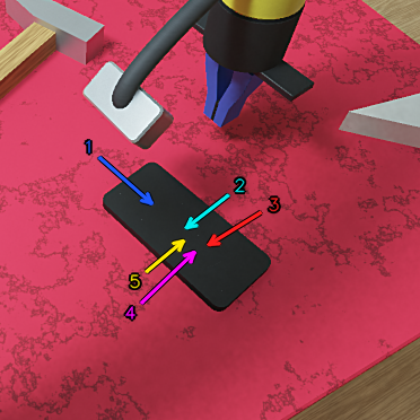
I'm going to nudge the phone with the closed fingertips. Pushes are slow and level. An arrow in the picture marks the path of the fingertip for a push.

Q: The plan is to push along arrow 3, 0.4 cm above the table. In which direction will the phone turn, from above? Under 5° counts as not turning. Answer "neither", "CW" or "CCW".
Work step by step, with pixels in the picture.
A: The push goes from (260, 212) to (209, 244).
In the picture, it goes mostly left.
The center of mass is at (183, 231).
The push's line passes below the center of mass.
Pushing left, below the center of mass, turns it clockwise.
Answer: CW
